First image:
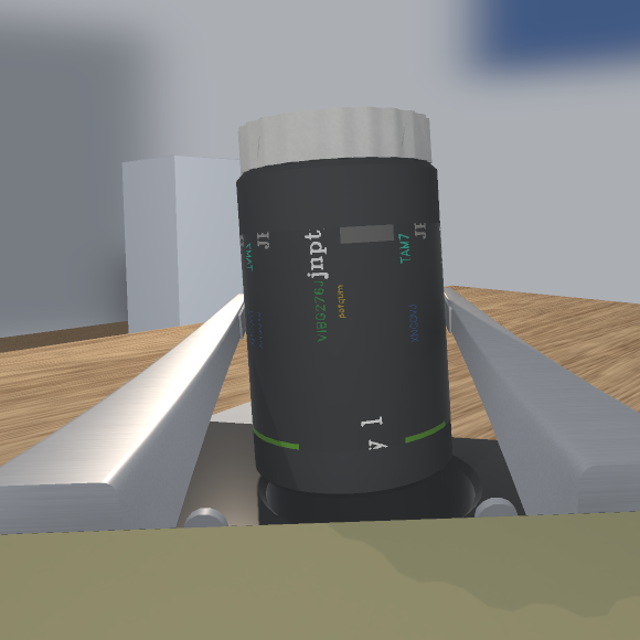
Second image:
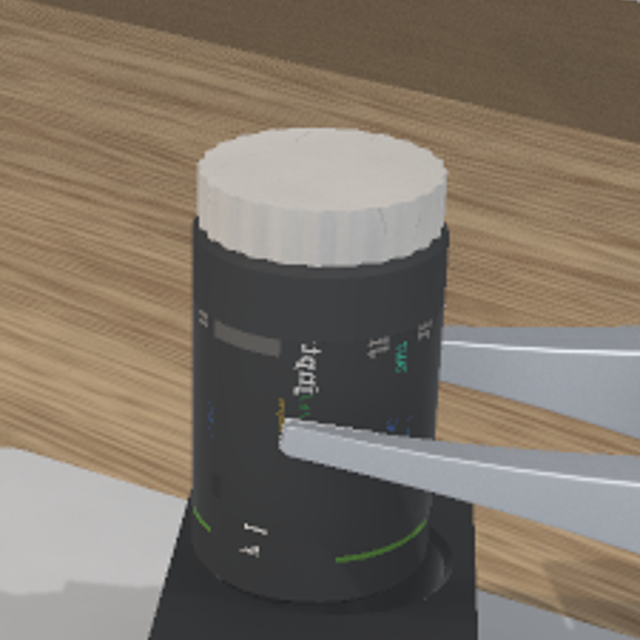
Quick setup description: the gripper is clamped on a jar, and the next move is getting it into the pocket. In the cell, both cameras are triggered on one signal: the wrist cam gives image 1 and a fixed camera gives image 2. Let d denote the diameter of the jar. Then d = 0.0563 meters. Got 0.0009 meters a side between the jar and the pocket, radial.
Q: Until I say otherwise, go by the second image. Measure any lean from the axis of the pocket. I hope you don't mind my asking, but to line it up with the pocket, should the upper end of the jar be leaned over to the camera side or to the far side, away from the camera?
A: Far side
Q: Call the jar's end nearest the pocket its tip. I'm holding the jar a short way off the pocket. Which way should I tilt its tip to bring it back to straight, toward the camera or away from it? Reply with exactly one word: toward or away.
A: toward
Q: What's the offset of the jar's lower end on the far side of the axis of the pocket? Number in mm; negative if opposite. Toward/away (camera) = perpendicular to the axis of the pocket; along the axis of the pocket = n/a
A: -5.1
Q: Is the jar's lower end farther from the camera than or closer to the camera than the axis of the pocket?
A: Closer
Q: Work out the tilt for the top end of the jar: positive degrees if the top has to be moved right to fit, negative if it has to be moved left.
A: +2°
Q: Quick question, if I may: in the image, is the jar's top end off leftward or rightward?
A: It is off 2° leftward.
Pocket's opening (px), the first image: [369, 479]
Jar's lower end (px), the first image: [354, 459]
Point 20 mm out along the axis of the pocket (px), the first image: [369, 409]
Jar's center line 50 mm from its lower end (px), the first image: [343, 287]
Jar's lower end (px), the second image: [309, 545]
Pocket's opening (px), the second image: [326, 550]
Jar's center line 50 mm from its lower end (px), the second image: [315, 357]
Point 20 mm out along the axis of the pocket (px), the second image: [331, 476]
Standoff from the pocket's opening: 3.7 mm
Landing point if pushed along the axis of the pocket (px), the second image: [308, 558]
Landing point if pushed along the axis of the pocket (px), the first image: [354, 471]
